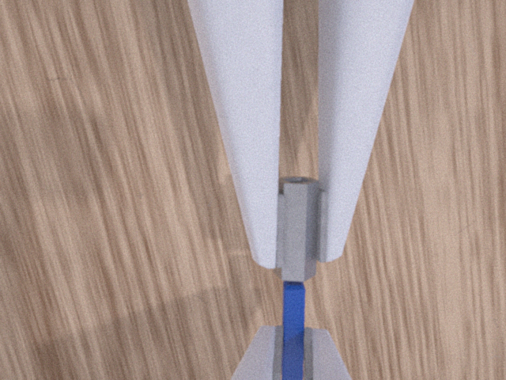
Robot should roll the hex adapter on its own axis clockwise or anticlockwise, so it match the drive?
clockwise

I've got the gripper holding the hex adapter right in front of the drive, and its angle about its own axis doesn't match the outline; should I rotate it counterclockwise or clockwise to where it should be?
Rotate it 20° clockwise.
